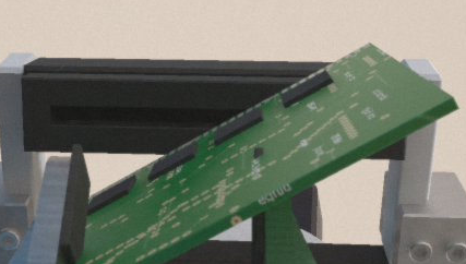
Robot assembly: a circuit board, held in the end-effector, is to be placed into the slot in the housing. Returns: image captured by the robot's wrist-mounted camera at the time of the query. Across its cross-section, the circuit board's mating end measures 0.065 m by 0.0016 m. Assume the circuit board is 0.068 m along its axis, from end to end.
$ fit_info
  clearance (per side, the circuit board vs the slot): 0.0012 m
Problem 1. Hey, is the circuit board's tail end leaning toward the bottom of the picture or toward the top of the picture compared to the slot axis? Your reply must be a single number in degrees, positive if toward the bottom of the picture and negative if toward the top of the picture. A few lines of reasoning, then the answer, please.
Leading end at [227, 124]
50 mm back along its center line: [219, 191]
If it were straight, that would be at [223, 191]
The difference has a component of 0.2 px toward the top of the picture
At about 6.65 px/mm, that's 0.2 / 6.65 = 0.0 mm
Its tail end leans asin(0.0 / 50) = 0° that way
Answer: 0

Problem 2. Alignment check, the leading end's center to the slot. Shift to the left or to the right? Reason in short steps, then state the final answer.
Leading end at [227, 124], slot at [212, 119]
Gap along the axis ≈ 0.6 mm
Pushed straight in, it lands at [227, 124]
Its miss has a component of 15.4 px to the right
Scale that way ≈ 4.88 px/mm
Offset = 15.4 / 4.88 = 3.2 mm
Answer: Left

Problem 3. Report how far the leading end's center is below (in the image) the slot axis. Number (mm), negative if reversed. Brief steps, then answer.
Leading end at [227, 124], slot at [212, 119]
Gap along the axis ≈ 0.6 mm
Pushed straight in, it lands at [227, 124]
Its miss has a component of 4.9 px toward the bottom of the picture
Scale that way ≈ 4.79 px/mm
Offset = 4.9 / 4.79 = 1.0 mm
Answer: +1.0

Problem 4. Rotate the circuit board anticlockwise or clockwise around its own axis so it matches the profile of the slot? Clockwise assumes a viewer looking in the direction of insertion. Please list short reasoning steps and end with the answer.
Across its leading end, its midline runs from [98, 195] to [366, 48]
Matched to the slot, that would run from [76, 121] to [383, 128]
So it's rolled about 30° anticlockwise
Answer: Clockwise

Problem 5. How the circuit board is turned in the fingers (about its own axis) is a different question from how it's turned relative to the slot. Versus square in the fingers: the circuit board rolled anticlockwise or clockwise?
Anticlockwise

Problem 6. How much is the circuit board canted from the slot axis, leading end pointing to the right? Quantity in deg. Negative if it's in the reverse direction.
+1

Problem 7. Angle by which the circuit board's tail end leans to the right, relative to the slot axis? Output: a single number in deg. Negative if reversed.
-1
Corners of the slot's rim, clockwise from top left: [49, 106], [379, 112], [378, 131], [50, 125]
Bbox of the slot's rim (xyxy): [49, 106, 379, 131]
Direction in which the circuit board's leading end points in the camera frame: [0.07, -0.22, 0.97]
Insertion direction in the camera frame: [0.06, -0.22, 0.97]
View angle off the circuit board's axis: 11°
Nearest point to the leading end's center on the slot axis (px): [212, 119]
